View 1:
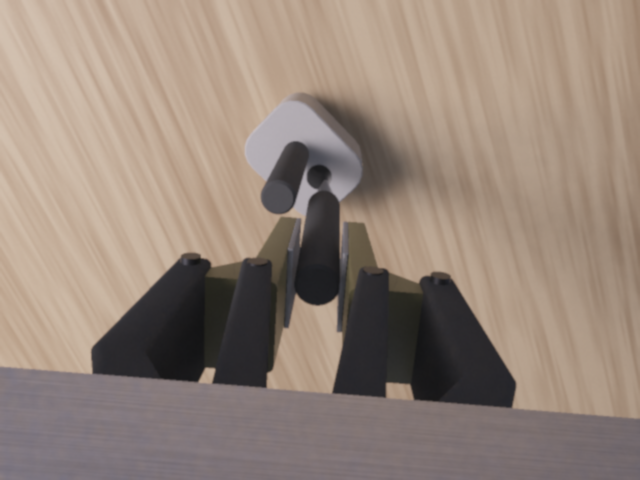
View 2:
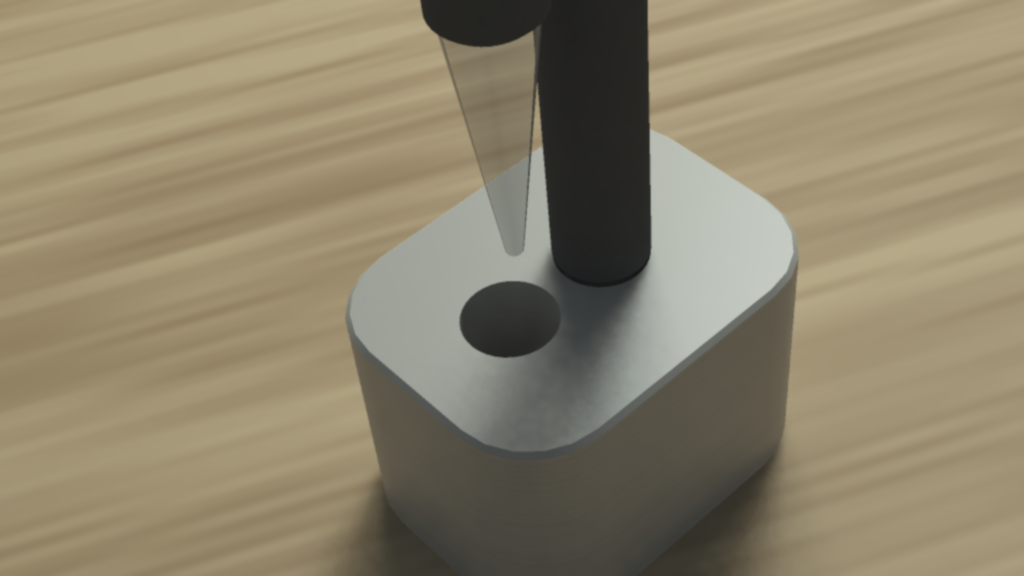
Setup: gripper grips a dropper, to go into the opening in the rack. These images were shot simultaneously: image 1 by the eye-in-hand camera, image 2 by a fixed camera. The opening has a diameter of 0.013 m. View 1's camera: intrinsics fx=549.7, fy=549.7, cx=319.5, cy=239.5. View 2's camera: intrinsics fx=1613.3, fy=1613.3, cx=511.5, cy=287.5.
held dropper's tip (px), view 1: (325, 182)
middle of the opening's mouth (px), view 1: (319, 177)
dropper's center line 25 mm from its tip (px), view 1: (324, 197)
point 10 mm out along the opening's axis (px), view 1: (318, 182)
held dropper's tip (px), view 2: (514, 249)
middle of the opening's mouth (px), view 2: (510, 318)
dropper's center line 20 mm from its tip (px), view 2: (500, 124)
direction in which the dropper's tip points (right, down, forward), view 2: [0.08, 0.66, 0.75]
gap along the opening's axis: 16.8 mm
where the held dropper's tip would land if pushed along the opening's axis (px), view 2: (524, 341)
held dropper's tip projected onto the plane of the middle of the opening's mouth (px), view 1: (326, 173)
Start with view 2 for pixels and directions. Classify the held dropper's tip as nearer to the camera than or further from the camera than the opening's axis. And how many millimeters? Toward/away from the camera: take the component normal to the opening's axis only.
4.1 mm nearer
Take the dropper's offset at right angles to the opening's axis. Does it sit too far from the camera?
No.
